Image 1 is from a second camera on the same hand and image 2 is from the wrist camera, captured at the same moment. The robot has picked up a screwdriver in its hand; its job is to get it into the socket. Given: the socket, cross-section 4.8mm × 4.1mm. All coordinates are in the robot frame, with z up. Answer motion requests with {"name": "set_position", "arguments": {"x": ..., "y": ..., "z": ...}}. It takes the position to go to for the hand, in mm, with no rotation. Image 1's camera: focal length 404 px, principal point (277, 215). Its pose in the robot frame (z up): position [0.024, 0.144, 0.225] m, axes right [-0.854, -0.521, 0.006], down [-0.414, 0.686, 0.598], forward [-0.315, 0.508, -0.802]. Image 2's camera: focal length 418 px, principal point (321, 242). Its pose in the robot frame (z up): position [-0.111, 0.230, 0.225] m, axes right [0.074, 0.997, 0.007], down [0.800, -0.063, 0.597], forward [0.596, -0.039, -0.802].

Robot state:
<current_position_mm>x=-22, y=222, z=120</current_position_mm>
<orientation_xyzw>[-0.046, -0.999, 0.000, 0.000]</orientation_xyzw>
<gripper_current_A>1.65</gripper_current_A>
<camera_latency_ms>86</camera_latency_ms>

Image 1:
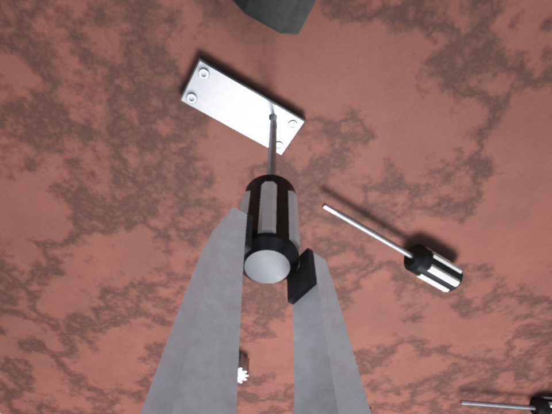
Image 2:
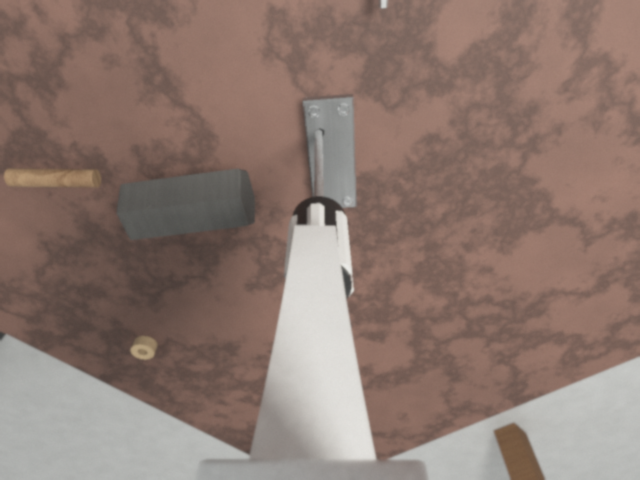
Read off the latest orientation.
[-0.046, -0.999, 0.000, 0.000]
